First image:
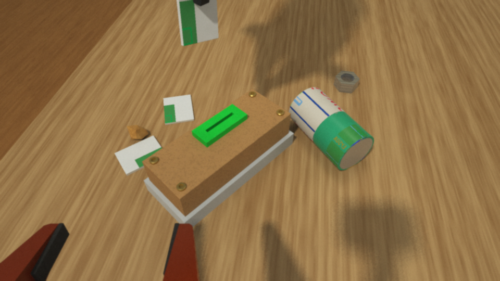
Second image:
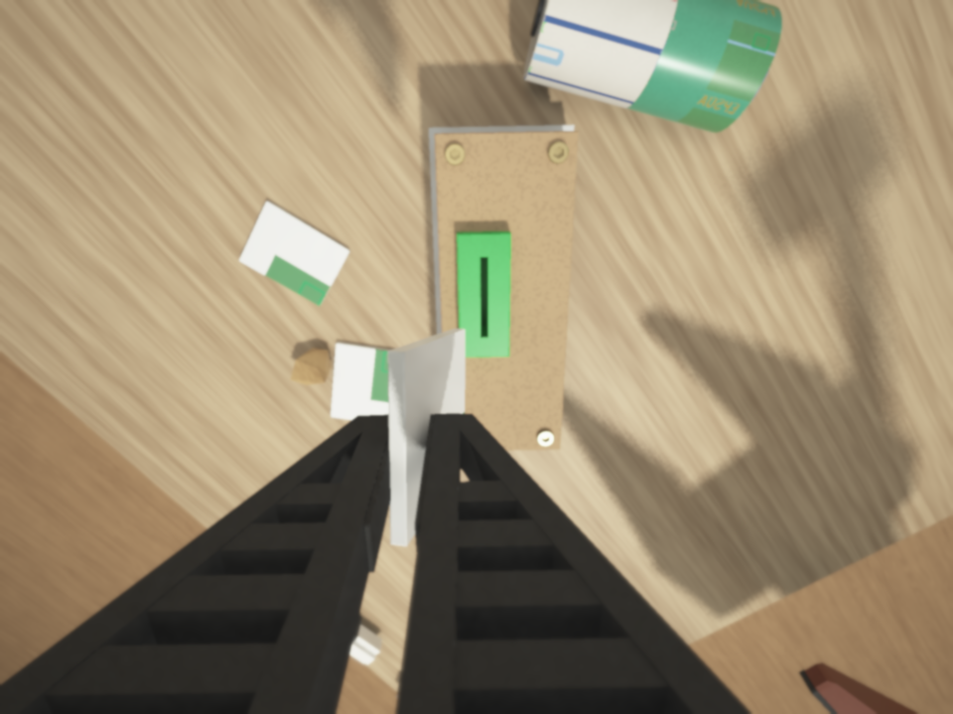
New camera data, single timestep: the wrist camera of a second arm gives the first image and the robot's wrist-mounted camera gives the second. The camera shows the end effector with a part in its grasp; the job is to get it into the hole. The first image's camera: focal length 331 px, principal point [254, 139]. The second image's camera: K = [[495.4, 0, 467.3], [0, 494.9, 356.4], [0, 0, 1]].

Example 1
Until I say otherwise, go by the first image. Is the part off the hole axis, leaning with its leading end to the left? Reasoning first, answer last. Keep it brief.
Leading end at [200, 41]
10 mm back along its center line: [199, 22]
If it were straight, that would be at [198, 25]
The difference has a component of 0.9 px to the right
At about 1.9 px/mm, that's 0.9 / 1.9 = 0.5 mm
Its tail end leans asin(0.5 / 10) = 3° that way, so its leading end points to the left
Answer: Yes
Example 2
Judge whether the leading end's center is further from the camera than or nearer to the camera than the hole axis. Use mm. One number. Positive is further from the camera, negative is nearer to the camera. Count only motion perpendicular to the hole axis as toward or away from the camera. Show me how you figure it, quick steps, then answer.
The first image: leading end at [200, 41], hole at [220, 121]
The second image: leading end at [459, 394], hole at [484, 298]
Let g be the gap along the axis, d the offset away from the first image's camera, and s the offset to the right in the first image
s ≈ -6.1 mm
In the first image it looks 44.9 mm out along the axis: 0.7 g + 0.71 d + 0.01 s = 44.9
In the second image it looks 16.5 mm out along the axis: 0.25 g - 0.67 d - 0.7 s = 16.5
Solving: g = 60.0 mm, d = 4.1 mm
Answer: 4.1
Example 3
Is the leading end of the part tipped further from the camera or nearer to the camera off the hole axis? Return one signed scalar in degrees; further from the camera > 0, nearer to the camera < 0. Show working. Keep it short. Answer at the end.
Leading end at [200, 41]
10 mm back along its center line: [199, 22]
If it were straight, that would be at [198, 25]
The difference has a component of 3.0 px further from the camera
At about 0.98 px/mm, that's 3.0 / 0.98 = 3.1 mm
Its tail end leans asin(3.1 / 10) = 18° that way, so its leading end points nearer to the camera
Answer: -18
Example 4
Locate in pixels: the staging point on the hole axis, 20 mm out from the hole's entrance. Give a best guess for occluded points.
[217, 99]
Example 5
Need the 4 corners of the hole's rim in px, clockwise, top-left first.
[205, 130], [231, 112], [234, 113], [207, 132]
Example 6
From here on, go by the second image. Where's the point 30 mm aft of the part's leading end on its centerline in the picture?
[402, 446]
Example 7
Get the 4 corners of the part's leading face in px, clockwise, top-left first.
[453, 328], [465, 328], [464, 458], [453, 457]
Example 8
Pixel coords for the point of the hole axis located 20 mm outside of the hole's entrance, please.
[487, 317]
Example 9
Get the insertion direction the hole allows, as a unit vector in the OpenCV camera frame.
[0.00, -0.36, 0.93]
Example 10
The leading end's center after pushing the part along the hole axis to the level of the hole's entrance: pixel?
[462, 307]
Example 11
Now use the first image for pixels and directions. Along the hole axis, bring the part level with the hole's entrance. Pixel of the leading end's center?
[210, 119]
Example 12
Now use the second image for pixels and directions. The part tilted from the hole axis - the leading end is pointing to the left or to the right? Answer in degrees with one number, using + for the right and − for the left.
13
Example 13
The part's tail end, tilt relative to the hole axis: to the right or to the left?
Left
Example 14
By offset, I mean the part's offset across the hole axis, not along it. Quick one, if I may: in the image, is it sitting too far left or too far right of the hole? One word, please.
left
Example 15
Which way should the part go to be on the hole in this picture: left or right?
right
